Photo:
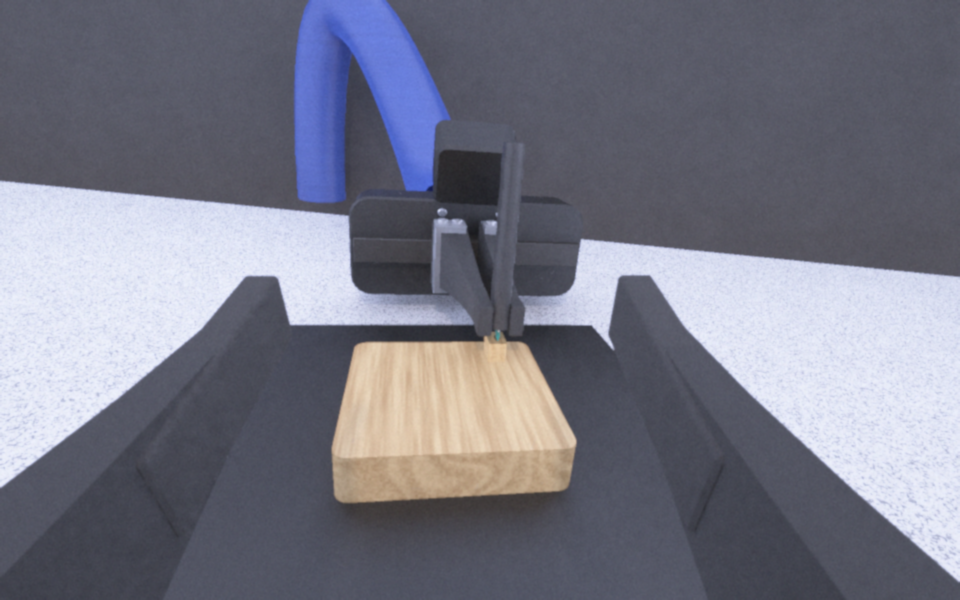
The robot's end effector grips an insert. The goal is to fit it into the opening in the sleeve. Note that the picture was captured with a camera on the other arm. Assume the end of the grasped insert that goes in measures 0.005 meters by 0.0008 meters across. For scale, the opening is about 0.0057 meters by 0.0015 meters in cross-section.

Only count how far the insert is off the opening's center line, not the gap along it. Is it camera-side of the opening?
Yes.
